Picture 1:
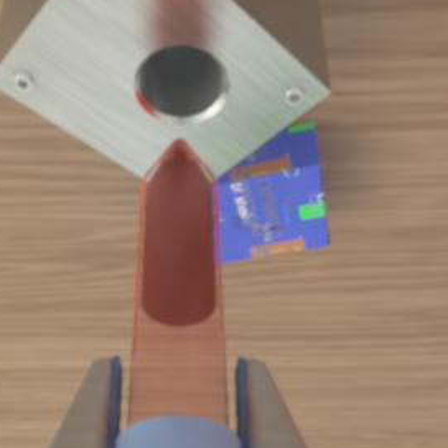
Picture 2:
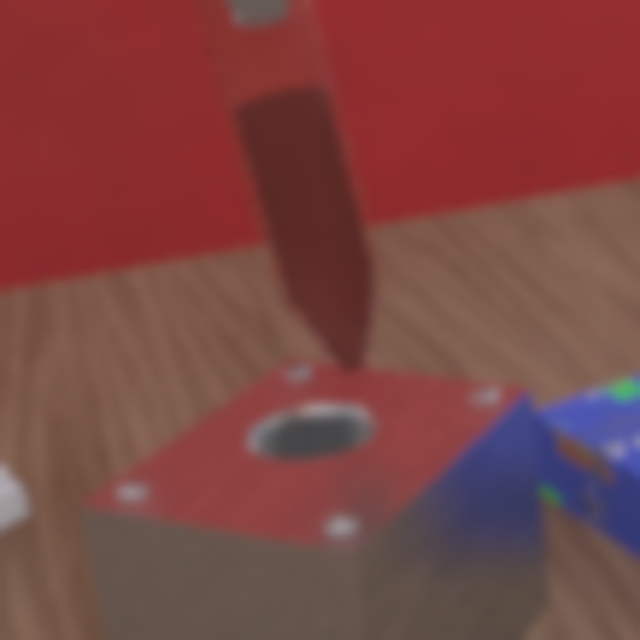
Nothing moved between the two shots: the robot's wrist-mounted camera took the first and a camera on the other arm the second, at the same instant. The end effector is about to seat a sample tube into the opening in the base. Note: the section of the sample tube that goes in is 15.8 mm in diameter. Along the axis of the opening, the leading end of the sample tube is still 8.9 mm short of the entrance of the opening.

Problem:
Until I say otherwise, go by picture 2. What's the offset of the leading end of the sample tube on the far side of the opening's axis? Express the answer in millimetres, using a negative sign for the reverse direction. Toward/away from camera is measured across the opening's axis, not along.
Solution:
0.6
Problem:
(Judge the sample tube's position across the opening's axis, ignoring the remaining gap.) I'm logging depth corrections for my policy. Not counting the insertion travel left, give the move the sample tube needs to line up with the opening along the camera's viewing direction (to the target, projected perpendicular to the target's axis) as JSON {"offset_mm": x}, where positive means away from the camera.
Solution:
{"offset_mm": -0.6}
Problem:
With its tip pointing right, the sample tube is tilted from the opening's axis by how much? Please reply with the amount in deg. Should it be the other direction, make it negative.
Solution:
7
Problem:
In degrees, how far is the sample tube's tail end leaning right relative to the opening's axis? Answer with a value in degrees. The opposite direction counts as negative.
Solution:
-7
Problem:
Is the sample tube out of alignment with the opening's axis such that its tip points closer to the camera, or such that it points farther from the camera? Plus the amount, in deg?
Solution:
Farther, 1°
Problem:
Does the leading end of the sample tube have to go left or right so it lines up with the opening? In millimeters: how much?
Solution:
Left, 7.6 mm
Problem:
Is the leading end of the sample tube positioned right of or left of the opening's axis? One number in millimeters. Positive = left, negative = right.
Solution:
-7.6
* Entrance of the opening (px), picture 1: (181, 87)
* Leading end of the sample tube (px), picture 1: (179, 146)
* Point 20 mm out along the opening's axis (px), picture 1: (180, 158)
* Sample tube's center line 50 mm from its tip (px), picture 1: (178, 332)
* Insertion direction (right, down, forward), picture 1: [0.01, -0.90, 0.44]
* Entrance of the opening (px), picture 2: (313, 431)
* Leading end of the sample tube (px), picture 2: (354, 371)
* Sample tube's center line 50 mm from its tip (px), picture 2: (268, 58)
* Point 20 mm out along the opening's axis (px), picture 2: (296, 311)
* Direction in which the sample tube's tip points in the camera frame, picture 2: [0.18, 0.89, 0.41]
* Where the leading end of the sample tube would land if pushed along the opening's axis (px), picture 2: (361, 423)
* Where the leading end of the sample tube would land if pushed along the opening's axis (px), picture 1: (179, 116)
